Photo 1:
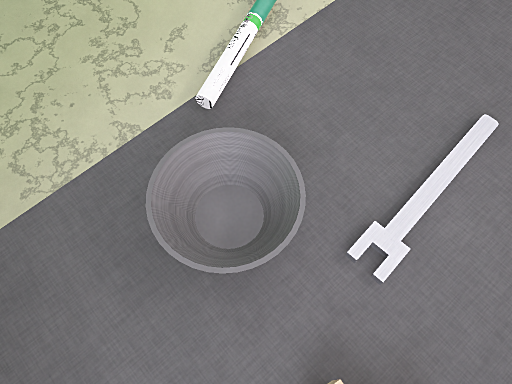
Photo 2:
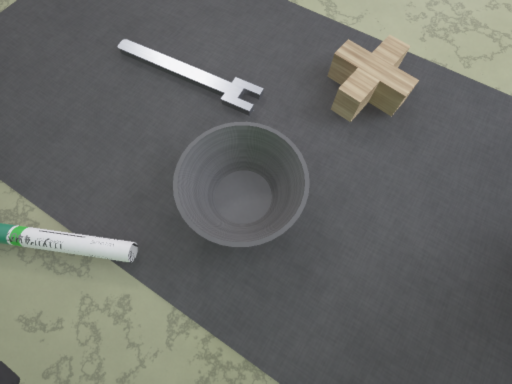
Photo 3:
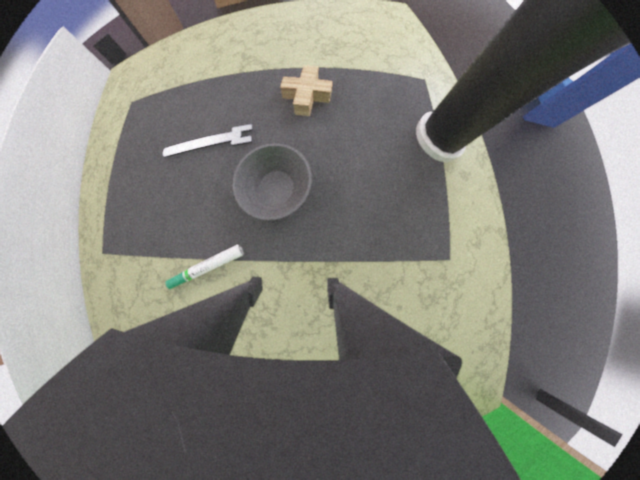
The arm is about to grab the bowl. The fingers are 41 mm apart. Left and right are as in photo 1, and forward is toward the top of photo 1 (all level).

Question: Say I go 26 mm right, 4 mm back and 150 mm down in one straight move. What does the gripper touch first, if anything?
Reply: Nothing
